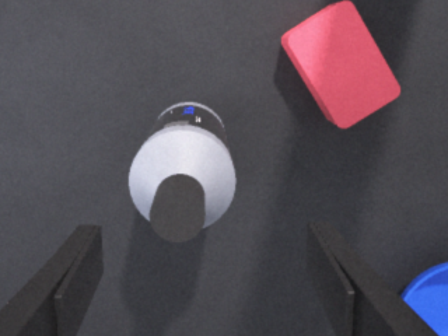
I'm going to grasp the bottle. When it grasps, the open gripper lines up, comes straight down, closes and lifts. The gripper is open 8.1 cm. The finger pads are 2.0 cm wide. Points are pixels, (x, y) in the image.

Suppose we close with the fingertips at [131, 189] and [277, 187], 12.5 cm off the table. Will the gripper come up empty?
No.
